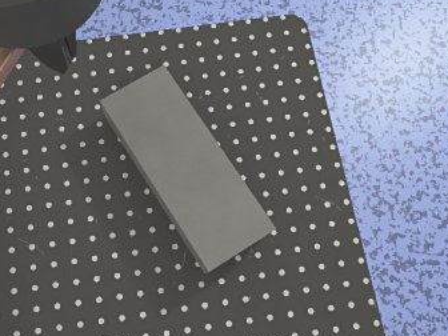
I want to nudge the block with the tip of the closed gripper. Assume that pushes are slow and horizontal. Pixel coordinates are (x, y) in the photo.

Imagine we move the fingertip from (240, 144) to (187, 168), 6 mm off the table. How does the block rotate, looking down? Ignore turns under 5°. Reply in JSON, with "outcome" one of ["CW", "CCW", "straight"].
{"outcome": "straight"}
